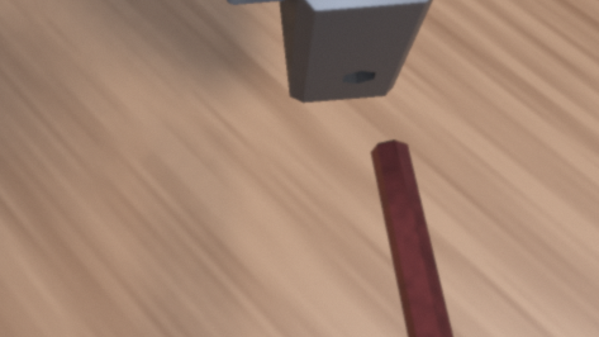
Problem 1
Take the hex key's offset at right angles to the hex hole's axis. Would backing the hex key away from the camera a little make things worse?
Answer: No

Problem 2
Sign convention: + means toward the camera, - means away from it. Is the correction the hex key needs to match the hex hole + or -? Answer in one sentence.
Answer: The correction is -.

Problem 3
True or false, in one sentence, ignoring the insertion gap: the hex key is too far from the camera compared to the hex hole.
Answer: False, it is not too far from the camera.

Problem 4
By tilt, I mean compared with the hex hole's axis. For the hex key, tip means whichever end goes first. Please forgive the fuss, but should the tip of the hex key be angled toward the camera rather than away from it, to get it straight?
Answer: Yes

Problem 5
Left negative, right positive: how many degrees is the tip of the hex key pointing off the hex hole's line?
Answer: -2°

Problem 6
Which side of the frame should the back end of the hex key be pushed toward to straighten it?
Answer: Left

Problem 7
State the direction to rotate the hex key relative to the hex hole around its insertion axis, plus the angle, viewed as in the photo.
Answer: counterclockwise, 12°

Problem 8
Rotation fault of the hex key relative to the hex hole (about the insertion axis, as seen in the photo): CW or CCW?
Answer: CW

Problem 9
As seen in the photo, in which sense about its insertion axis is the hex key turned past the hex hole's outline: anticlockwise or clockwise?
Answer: clockwise

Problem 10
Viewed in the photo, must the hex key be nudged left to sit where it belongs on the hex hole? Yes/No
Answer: Yes
